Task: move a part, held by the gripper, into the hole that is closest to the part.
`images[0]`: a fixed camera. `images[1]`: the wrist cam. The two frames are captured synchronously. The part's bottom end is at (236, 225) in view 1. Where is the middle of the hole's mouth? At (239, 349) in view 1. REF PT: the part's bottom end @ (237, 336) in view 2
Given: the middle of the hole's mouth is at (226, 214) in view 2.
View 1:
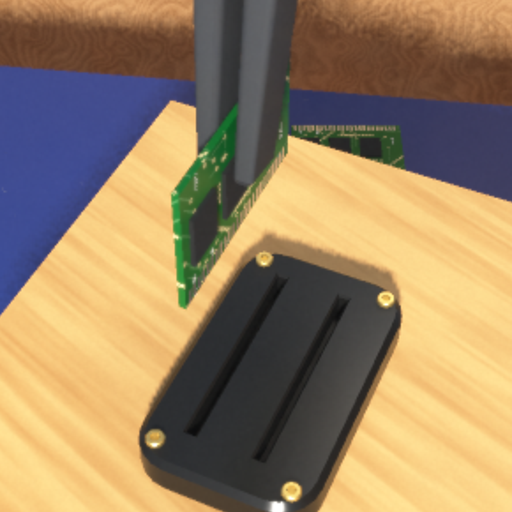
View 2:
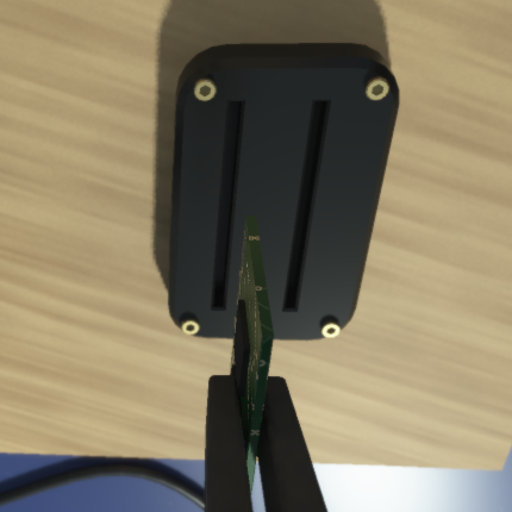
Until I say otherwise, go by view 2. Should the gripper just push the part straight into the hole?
Yes. It's lined up and straight, so slide it straight in.
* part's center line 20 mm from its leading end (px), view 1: (235, 155)
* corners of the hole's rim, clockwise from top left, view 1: (278, 274), (286, 277), (195, 434), (186, 430)
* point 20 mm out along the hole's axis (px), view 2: (231, 265)
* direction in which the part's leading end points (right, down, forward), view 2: [0.09, -0.64, 0.76]
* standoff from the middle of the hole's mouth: 43 mm
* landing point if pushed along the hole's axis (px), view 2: (225, 214)
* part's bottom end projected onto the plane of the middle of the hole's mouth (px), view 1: (238, 349)
